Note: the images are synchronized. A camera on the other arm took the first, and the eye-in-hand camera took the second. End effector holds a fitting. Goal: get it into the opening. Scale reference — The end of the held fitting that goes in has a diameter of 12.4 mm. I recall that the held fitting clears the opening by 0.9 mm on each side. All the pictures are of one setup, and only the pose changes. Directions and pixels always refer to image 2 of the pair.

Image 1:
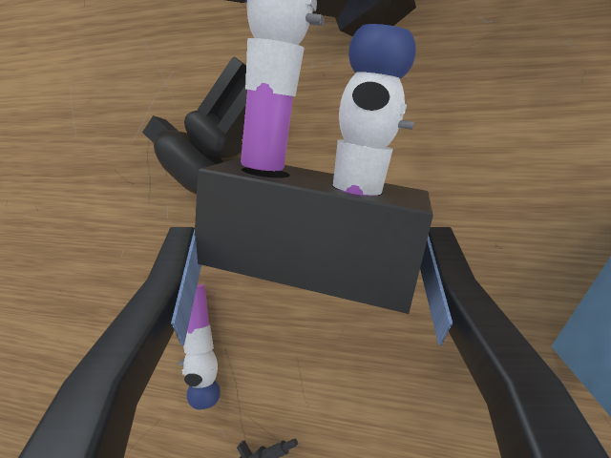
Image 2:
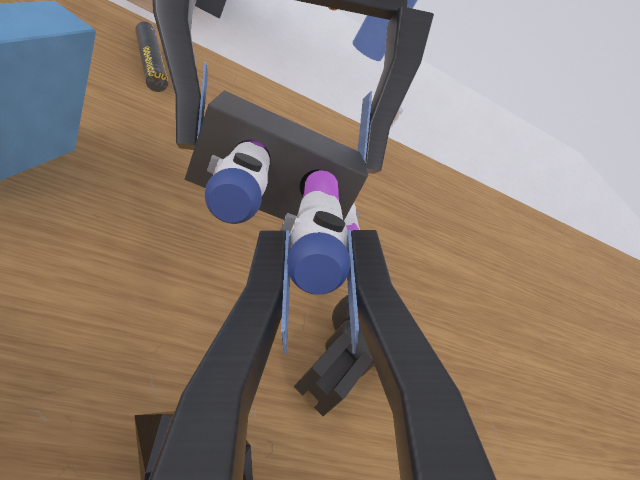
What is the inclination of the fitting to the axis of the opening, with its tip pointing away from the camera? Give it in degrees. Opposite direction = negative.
0
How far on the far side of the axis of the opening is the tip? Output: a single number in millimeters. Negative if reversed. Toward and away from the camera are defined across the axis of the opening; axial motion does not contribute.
-1.3
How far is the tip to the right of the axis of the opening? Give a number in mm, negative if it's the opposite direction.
1.3
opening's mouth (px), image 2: [318, 187]
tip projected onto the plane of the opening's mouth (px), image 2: [321, 184]
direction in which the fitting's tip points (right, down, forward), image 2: [0.02, -0.49, 0.87]

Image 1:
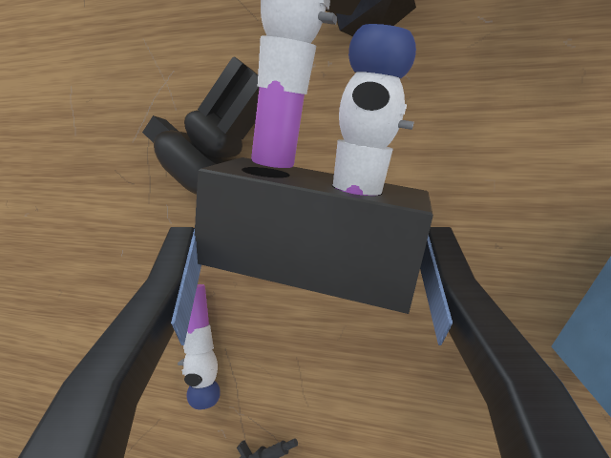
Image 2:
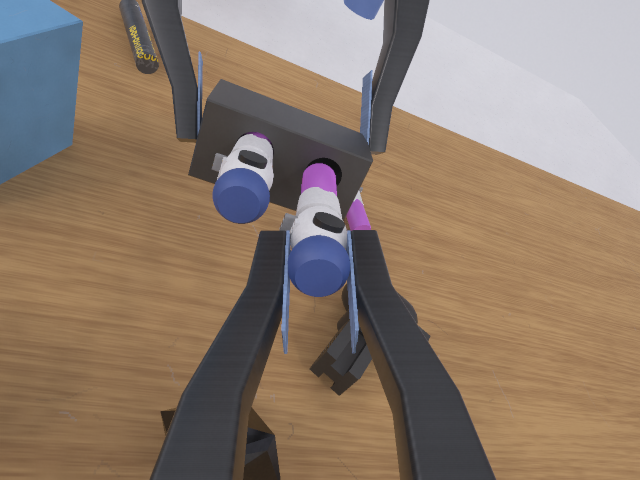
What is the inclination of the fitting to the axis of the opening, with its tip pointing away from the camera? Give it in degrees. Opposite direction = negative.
1
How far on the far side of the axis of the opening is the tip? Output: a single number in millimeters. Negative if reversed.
-0.2
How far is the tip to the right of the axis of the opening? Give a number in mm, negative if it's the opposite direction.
-1.6
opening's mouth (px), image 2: [323, 175]
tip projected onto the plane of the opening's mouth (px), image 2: [318, 175]
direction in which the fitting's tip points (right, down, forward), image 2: [0.00, -0.55, 0.84]

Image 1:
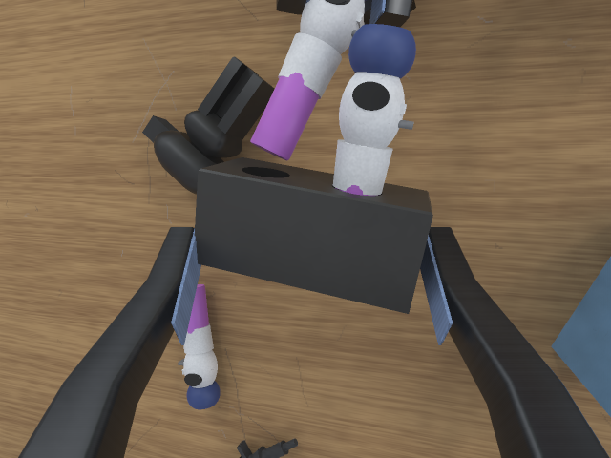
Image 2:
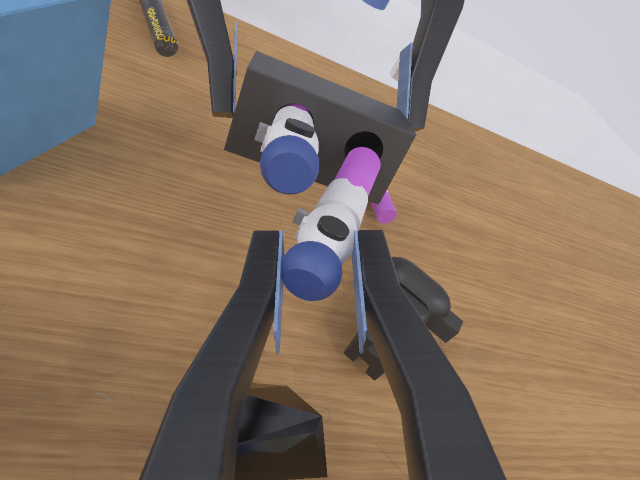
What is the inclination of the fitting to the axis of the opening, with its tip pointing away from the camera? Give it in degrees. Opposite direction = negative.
-4
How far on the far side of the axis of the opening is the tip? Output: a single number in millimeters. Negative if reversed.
1.9
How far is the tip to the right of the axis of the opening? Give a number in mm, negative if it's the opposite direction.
-1.1
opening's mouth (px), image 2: [363, 150]
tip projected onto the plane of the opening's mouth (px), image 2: [362, 155]
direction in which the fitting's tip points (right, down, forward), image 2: [0.32, -0.66, 0.68]

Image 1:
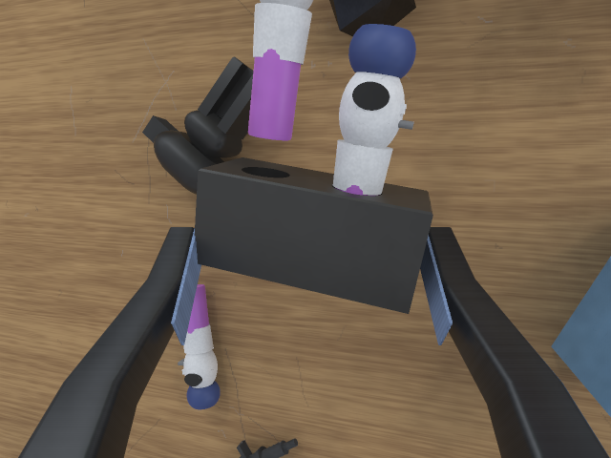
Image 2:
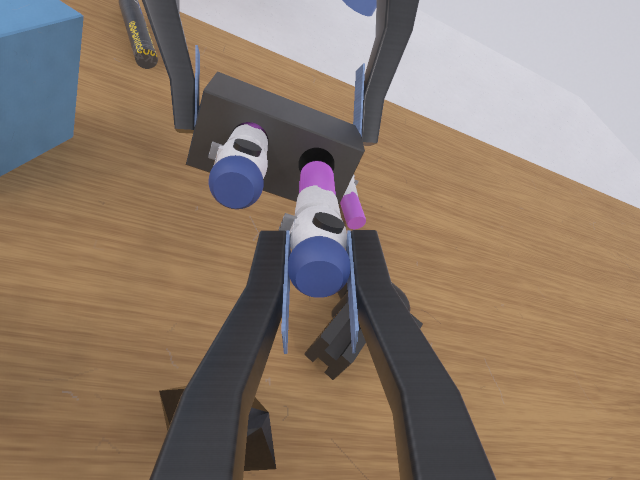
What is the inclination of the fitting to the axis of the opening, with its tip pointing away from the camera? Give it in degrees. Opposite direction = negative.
0
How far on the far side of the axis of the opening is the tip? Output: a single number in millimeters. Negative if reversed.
0.0
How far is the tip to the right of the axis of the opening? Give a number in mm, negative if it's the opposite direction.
0.0
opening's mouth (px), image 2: [316, 164]
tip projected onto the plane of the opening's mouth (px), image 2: [316, 164]
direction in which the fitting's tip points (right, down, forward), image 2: [-0.02, -0.57, 0.82]

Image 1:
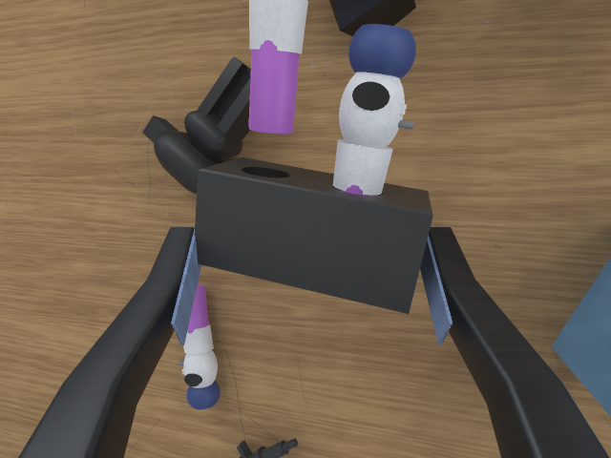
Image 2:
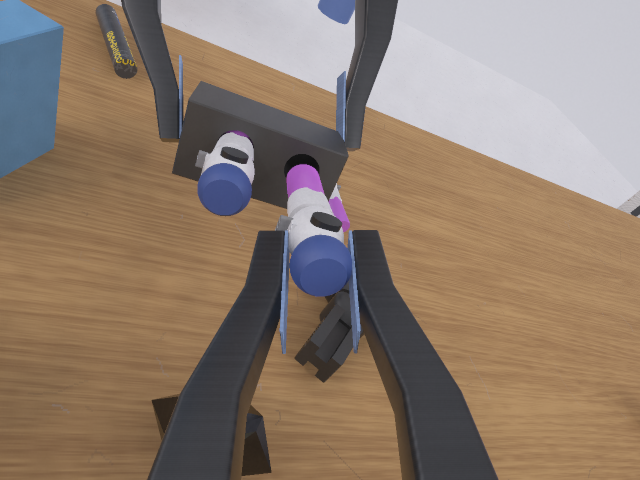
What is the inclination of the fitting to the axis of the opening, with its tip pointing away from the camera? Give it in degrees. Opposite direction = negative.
1
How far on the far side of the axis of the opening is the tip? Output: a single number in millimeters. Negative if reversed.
-1.9
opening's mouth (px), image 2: [301, 170]
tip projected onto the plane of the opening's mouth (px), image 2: [301, 166]
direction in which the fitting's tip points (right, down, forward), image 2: [-0.12, -0.54, 0.83]
